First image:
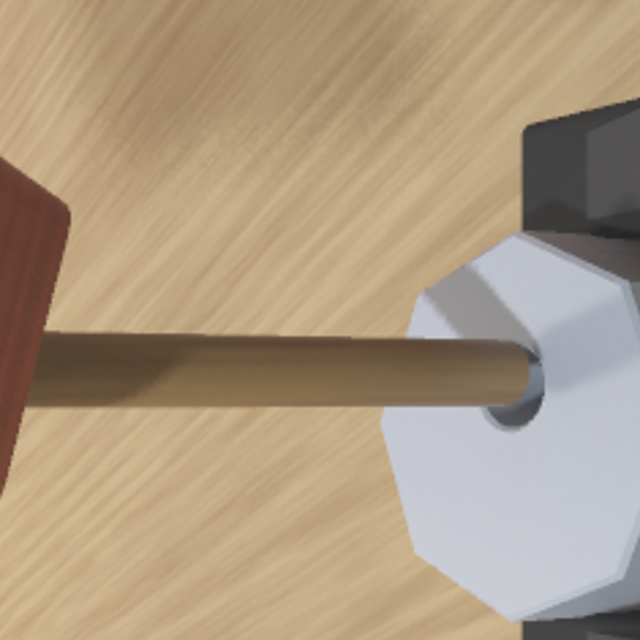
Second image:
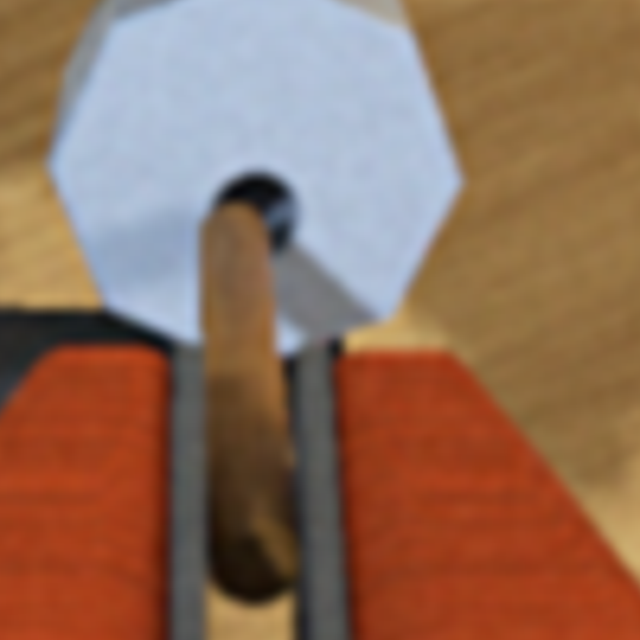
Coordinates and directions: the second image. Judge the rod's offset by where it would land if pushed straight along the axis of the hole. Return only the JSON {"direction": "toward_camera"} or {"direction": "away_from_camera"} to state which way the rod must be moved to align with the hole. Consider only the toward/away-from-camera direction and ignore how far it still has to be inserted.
{"direction": "toward_camera"}
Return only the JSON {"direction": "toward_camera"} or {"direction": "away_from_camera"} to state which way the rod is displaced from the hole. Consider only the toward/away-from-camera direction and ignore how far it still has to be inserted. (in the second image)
{"direction": "away_from_camera"}
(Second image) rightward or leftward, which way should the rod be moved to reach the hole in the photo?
rightward
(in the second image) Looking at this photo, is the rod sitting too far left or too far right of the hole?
It's sitting too far left.
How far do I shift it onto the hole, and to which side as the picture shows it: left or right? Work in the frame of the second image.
1.6 mm to the right
